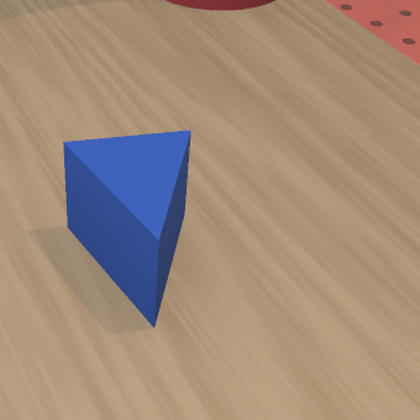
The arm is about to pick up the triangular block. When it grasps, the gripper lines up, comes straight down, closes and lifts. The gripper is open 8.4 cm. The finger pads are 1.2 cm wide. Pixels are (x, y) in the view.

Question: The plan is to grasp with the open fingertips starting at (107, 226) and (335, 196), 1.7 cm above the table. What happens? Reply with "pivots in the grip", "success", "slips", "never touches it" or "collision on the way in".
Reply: collision on the way in
